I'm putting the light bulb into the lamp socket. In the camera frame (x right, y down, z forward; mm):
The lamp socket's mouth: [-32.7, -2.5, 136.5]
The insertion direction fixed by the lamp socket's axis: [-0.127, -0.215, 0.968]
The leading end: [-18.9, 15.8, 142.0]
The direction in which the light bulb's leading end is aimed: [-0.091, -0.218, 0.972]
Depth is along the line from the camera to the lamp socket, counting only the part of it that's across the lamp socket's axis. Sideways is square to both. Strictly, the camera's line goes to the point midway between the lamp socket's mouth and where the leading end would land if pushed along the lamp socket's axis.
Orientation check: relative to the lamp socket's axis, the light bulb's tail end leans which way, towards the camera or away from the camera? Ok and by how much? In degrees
away, 1°
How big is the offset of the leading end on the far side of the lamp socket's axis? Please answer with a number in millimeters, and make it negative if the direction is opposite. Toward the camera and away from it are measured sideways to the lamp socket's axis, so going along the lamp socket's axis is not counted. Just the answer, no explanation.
15.4
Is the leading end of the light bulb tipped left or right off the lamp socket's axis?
right
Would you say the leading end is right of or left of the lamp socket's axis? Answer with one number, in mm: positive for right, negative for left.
17.8
